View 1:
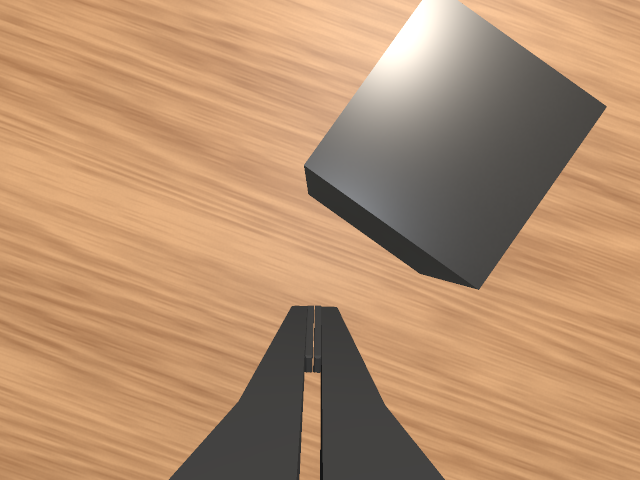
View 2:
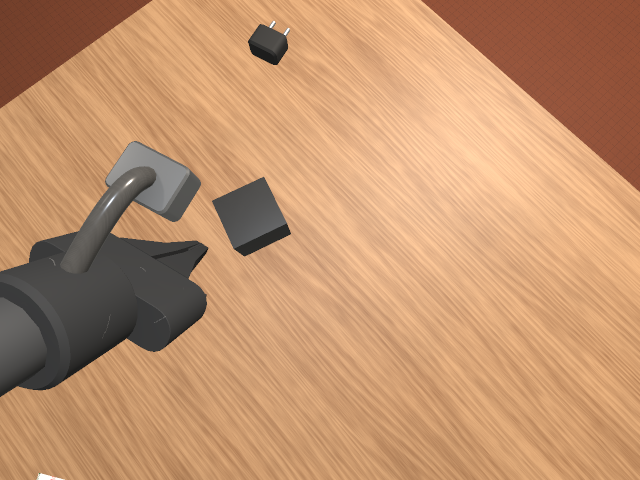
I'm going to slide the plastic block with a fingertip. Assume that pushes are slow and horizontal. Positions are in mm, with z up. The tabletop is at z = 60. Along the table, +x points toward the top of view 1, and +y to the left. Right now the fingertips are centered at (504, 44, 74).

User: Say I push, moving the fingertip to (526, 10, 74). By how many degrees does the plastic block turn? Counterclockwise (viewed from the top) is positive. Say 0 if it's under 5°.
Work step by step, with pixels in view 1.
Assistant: The push goes from (314, 312) to (420, 242).
In view 1, it goes mostly right.
The center of mass is at (425, 159). Projected to the push's height, it's at (416, 166).
The push's line passes below the center of mass.
Pushing right, below the center of mass, turns it counterclockwise.
Answer: 17

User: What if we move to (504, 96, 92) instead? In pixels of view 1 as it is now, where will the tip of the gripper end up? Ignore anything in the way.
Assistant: (122, 325)

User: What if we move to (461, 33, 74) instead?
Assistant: (348, 443)

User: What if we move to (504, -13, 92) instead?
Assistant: (523, 324)
